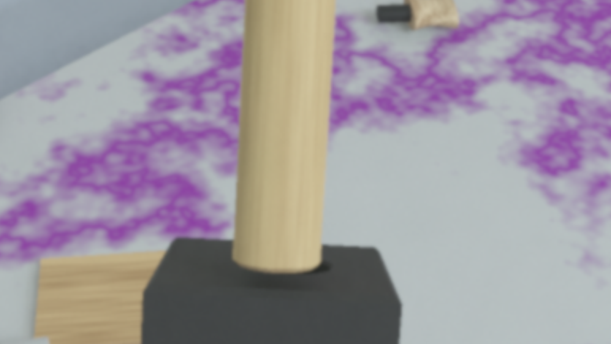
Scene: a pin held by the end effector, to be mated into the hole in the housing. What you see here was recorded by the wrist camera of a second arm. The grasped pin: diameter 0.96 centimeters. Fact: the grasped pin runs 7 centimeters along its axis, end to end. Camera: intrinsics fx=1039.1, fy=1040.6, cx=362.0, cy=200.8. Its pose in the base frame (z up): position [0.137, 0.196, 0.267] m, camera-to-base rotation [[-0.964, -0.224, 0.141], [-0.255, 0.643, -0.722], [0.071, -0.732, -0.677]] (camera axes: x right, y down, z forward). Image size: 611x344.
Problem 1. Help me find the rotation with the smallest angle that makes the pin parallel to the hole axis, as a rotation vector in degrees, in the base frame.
[0, 0, 0]
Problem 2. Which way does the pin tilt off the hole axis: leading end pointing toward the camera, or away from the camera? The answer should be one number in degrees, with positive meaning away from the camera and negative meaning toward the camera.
0
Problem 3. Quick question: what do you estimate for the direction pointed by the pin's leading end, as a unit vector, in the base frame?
[-0.14, 0.54, -0.83]
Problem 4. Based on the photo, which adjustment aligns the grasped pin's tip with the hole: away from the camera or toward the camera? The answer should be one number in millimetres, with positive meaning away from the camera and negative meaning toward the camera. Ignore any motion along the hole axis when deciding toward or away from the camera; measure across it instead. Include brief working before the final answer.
Leading end at (276, 263), hole at (289, 264)
Gap along the axis ≈ 2.3 mm
Pushed straight in, it lands at (275, 284)
Its miss has a component of 21.1 px toward the camera
Scale that way ≈ 1.94 px/mm
Offset = 21.1 / 1.94 = 10.9 mm
Answer: 10.9
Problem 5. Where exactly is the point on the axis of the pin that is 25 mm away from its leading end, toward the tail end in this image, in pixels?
(288, 33)
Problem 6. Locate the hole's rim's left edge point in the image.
(248, 262)
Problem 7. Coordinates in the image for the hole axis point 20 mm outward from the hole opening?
(299, 98)
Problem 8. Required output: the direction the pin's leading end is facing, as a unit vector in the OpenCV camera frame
[-0.07, 0.99, 0.15]
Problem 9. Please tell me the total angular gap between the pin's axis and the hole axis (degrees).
0°
